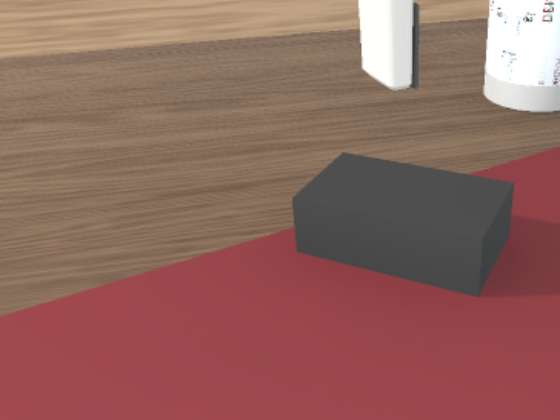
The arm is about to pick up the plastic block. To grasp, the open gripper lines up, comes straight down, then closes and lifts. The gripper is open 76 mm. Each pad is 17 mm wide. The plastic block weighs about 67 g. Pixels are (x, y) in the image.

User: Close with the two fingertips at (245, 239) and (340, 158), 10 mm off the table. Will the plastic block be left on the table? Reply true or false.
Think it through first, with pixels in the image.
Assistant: Way in: clear.
Between the pads: nothing. They close 4 mm to the side of it.
Answer: true
